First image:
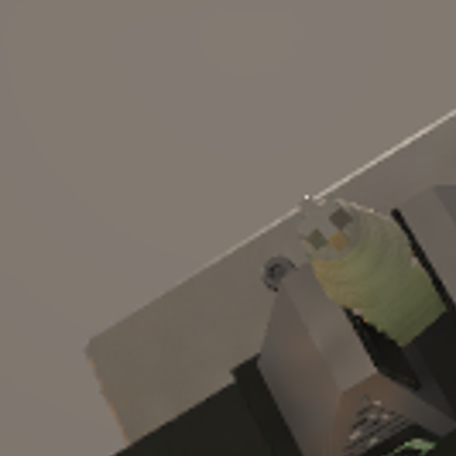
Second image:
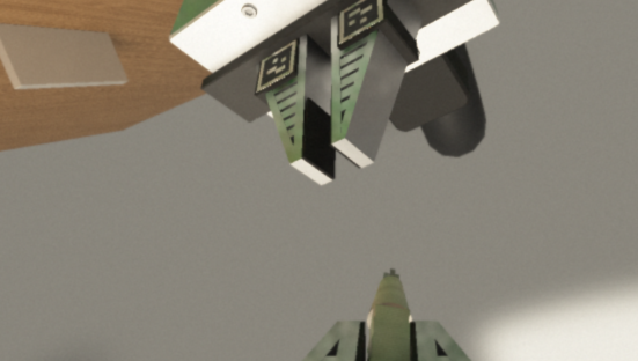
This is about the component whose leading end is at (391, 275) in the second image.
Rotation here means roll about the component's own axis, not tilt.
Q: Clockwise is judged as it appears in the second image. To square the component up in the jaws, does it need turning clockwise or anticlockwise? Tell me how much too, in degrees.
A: 10° anticlockwise
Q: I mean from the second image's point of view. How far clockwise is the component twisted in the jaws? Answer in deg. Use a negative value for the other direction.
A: 10
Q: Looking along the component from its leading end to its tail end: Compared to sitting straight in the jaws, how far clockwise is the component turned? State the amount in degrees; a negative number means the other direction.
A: -10
